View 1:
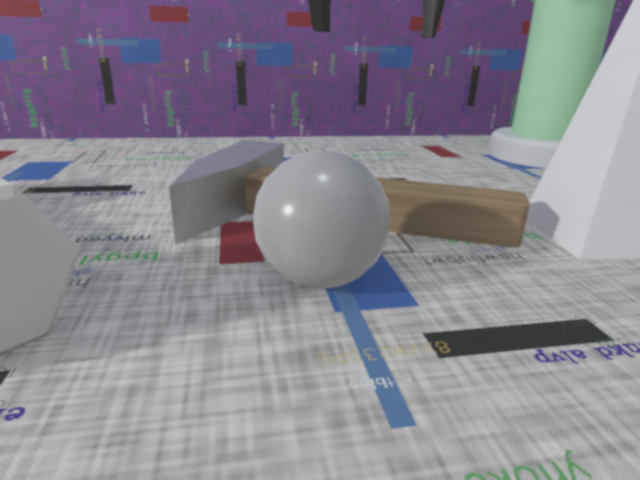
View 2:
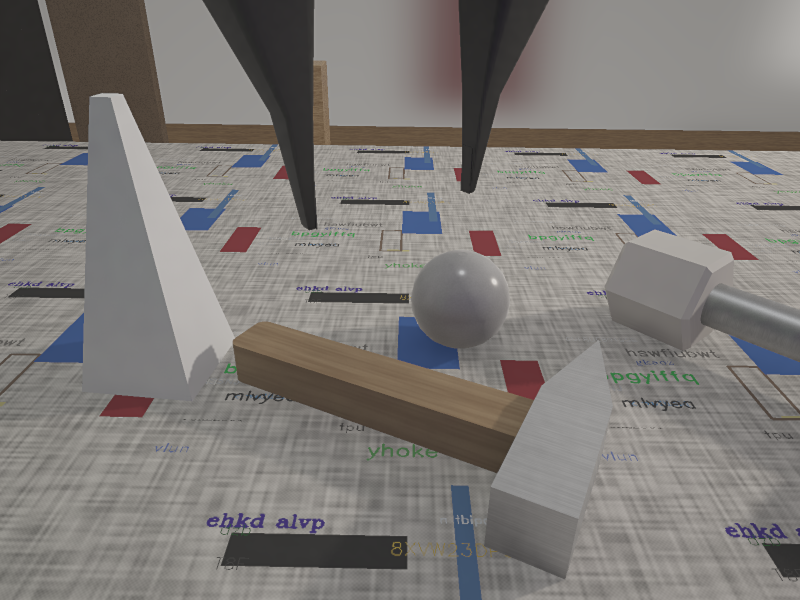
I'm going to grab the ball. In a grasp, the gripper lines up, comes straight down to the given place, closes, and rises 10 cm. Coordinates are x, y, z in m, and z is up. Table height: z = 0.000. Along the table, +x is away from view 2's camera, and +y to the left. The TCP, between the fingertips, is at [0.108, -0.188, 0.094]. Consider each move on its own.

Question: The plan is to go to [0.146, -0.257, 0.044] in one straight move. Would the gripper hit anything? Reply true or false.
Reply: false

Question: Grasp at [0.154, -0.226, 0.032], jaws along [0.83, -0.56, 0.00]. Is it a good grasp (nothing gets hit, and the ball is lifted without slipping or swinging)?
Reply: Yes.

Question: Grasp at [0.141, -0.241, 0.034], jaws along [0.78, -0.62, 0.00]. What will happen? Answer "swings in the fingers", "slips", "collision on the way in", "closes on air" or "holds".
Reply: slips

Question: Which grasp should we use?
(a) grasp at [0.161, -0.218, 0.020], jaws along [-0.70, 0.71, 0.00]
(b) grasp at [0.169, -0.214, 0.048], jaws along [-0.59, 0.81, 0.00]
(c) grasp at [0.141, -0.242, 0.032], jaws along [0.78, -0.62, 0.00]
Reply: (a)

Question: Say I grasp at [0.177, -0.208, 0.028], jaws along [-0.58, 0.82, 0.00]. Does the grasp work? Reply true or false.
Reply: false

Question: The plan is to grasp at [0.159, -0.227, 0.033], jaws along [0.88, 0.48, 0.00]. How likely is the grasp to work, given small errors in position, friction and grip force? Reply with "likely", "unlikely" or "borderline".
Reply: likely
